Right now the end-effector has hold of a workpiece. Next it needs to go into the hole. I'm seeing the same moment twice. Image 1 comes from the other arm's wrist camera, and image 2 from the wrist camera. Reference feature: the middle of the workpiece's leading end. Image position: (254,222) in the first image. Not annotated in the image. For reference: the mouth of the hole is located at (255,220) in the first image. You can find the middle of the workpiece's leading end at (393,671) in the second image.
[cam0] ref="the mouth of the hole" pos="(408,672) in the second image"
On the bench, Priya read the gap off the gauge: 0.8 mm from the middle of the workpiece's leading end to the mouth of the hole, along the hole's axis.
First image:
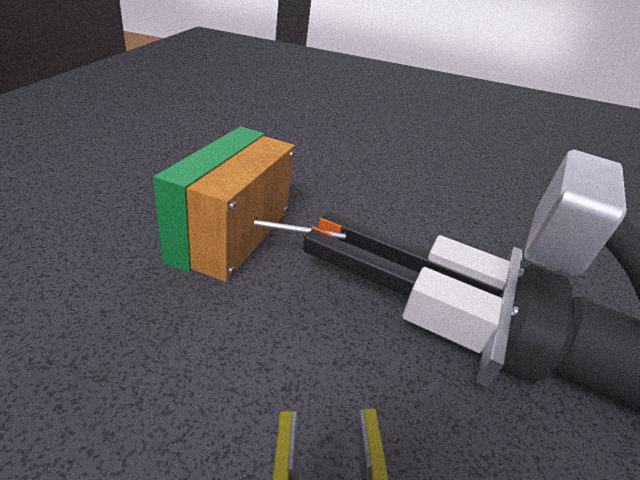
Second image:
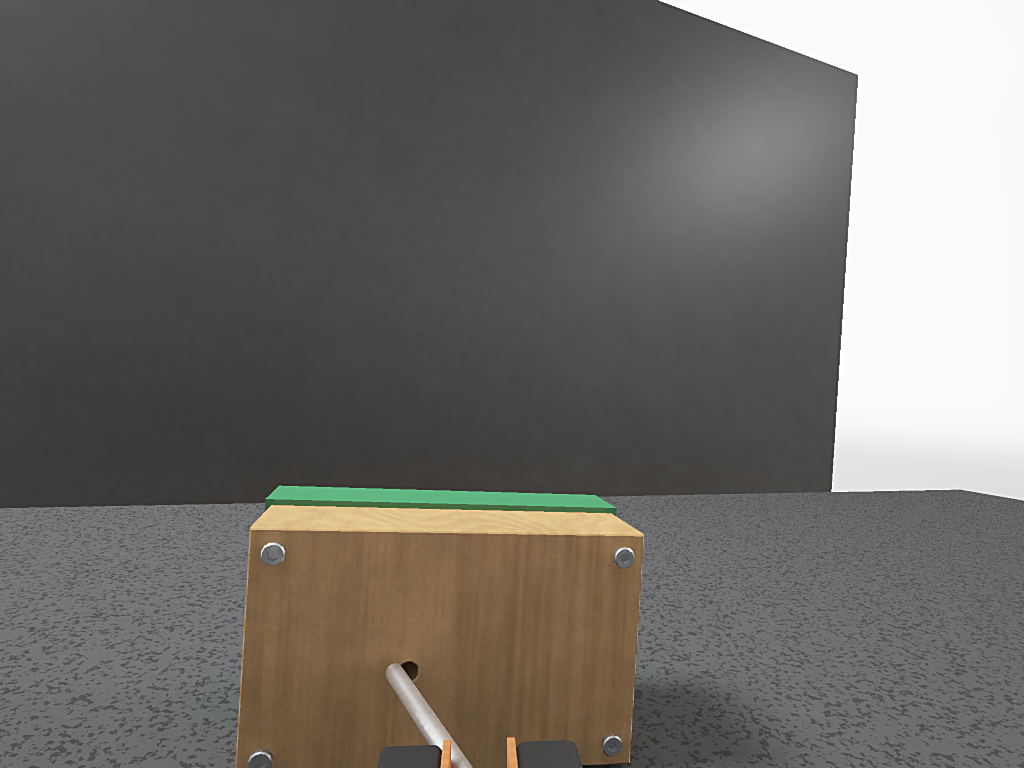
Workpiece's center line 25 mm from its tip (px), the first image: (292,228)
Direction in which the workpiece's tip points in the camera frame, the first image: [-0.99, -0.15, -0.07]
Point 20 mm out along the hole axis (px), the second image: (410,718)
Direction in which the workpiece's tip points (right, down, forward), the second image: [-0.47, -0.05, 0.88]
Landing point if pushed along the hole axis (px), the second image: (393,670)
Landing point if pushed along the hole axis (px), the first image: (253,222)
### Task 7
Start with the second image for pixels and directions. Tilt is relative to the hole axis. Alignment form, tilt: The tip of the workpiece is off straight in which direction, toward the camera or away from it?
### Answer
The tip is off straight by 2° toward the camera.
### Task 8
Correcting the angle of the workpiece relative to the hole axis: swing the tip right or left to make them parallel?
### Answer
Right
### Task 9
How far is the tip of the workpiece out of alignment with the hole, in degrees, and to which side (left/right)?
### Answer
18 degrees, left
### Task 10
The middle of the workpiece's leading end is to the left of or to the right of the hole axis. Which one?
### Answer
Left
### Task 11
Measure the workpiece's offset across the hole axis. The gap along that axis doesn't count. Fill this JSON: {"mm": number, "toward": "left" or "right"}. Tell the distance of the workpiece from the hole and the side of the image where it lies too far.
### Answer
{"mm": 3, "toward": "left"}
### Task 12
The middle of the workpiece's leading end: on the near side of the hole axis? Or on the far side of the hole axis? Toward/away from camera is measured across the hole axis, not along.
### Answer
Near side
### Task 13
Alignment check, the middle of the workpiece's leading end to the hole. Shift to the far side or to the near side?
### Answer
Far side
